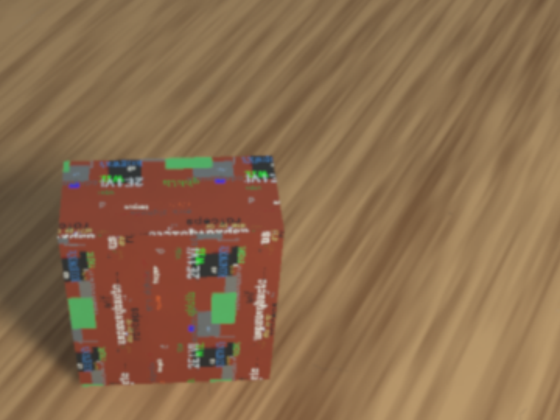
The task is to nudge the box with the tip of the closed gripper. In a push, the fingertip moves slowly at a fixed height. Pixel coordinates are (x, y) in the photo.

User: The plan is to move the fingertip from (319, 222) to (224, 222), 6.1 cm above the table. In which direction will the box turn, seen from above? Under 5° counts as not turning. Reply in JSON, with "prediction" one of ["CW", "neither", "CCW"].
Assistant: {"prediction": "CCW"}
